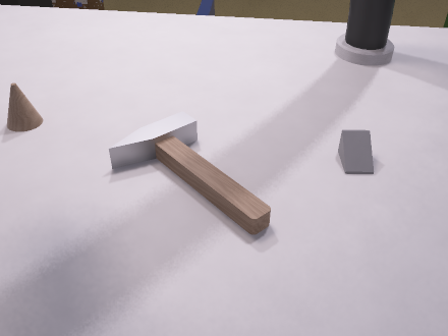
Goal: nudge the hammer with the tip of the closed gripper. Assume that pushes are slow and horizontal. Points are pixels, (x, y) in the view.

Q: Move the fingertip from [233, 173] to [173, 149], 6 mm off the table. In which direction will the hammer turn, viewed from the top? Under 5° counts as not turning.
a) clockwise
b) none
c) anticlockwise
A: a
